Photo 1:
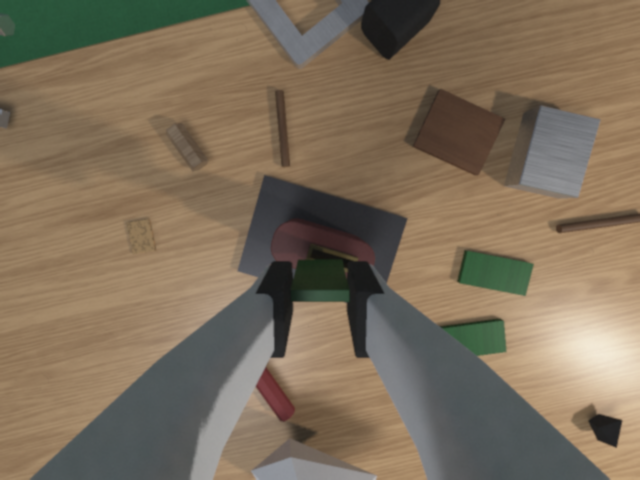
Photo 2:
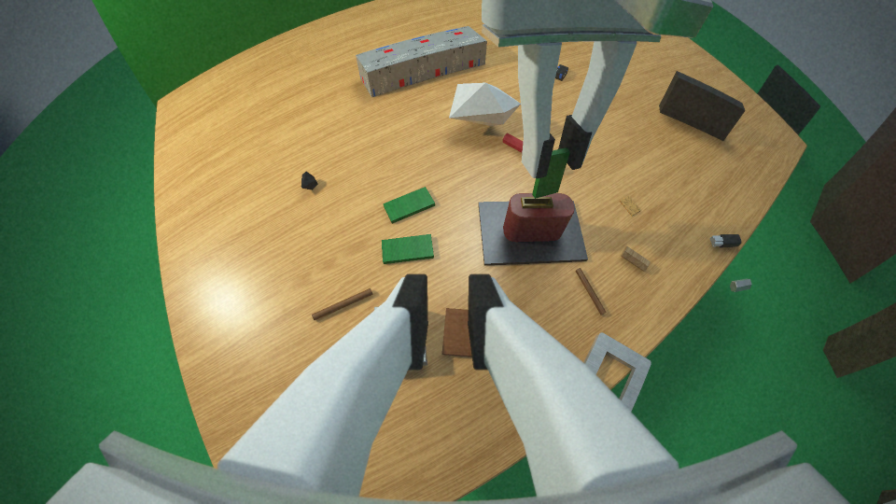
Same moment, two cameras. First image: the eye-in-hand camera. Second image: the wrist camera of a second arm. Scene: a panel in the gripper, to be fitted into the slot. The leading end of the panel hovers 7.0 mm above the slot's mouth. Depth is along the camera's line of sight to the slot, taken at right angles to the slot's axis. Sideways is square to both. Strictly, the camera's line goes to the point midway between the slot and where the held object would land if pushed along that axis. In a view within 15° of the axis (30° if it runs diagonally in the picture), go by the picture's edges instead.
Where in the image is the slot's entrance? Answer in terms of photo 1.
(332, 259)
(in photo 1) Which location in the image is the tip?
(320, 263)
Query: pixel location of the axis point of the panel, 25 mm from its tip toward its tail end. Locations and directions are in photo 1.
(320, 277)
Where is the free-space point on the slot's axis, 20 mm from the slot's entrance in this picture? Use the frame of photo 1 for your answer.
(333, 265)
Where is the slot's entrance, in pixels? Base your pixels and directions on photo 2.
(537, 201)
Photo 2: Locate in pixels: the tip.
(545, 193)
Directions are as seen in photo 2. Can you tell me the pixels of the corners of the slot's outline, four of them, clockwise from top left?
(523, 198), (549, 198), (551, 203), (524, 204)
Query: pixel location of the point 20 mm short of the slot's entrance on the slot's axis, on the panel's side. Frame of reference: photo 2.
(542, 188)
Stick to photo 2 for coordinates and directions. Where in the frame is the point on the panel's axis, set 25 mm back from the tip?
(550, 174)
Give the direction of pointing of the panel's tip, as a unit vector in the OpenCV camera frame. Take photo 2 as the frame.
[0.03, 0.54, 0.84]
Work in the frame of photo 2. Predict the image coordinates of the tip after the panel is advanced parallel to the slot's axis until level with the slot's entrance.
(543, 198)
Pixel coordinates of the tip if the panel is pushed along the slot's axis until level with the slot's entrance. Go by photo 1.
(319, 261)
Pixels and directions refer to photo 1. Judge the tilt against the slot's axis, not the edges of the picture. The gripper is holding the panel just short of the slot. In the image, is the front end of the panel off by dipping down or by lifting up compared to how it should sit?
up
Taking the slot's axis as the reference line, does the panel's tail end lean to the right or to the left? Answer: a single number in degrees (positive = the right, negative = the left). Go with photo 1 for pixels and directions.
0
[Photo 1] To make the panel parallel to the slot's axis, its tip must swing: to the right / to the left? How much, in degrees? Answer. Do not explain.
0°
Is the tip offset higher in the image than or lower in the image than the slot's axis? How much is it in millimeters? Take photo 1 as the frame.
1 mm lower
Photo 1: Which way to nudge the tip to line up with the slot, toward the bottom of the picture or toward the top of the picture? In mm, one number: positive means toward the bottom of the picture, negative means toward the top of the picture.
-1
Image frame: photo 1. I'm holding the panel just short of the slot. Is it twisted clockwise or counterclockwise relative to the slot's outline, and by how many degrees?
Counterclockwise, 17 degrees.
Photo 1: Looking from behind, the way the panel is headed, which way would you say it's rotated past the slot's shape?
Counterclockwise.
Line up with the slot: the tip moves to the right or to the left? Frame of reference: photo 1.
Right
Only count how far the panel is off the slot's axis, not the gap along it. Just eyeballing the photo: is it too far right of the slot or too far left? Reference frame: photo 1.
It's too far left.
